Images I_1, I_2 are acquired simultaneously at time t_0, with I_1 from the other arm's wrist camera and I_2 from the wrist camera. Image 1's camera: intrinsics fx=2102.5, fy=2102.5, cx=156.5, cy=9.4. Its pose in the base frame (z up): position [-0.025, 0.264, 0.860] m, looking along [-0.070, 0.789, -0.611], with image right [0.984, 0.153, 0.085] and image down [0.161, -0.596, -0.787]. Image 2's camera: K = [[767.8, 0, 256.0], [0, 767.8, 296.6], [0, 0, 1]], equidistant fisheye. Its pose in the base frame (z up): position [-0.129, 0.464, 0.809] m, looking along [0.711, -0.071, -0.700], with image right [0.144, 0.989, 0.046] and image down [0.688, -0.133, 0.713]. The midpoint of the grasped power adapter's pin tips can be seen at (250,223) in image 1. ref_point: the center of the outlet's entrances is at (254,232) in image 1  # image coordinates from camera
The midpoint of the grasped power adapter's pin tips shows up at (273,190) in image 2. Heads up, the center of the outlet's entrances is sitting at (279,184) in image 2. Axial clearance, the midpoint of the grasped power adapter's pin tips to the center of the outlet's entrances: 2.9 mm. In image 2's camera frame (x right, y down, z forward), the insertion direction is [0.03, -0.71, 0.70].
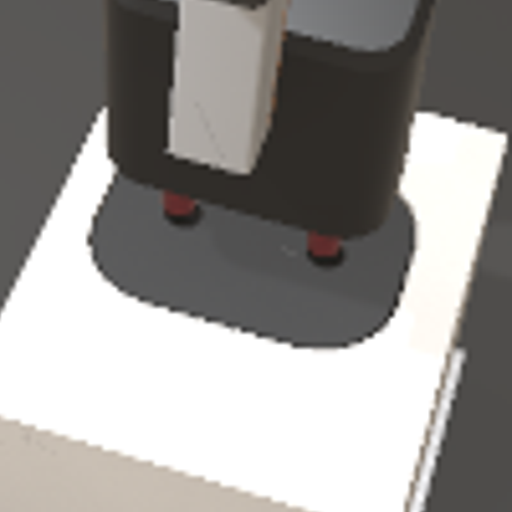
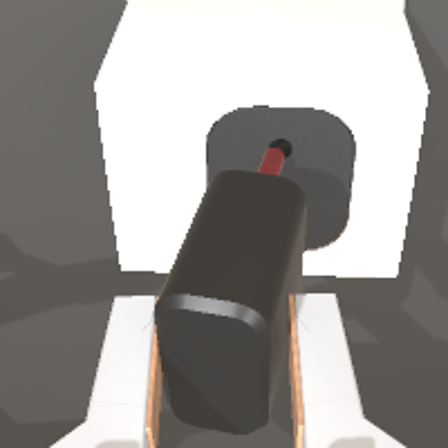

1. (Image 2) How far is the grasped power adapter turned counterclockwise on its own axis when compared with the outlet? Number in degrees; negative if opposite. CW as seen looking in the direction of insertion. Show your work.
Across its tip, its midline runs from (264,189) to (283,192)
Matched to the outlet, that would run from (264,189) to (283,192)
So it's rolled about 0°
Answer: 0
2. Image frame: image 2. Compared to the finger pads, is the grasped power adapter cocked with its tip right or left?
Right
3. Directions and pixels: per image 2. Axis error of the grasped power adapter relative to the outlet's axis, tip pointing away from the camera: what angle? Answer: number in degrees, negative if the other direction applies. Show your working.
If it were straight, the grasped power adapter would be seen about 38° from end-on
It's seen about 39° from end-on
Its rear end leans 39 - 38 = 1° away from the camera, so its tip points toward the camera
Answer: -1
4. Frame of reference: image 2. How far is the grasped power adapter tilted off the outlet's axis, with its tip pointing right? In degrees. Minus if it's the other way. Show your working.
Tip at (273,190)
50 mm back along its center line: (215,367)
If it were straight, that would be at (270,371)
The difference has a component of 55.7 px left
At about 5.87 px/mm, that's 55.7 / 5.87 = 9.5 mm
Its rear end leans asin(9.5 / 50) = 11° that way, so its tip points right
Answer: 11
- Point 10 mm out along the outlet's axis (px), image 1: (261,178)
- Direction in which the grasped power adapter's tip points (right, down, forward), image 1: [-0.01, 0.61, 0.79]
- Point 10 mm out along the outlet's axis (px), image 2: (279,213)
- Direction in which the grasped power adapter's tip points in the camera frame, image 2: [0.22, -0.70, 0.68]
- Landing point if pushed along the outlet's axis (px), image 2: (274,182)
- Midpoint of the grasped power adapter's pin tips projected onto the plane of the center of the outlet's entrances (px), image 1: (248,238)
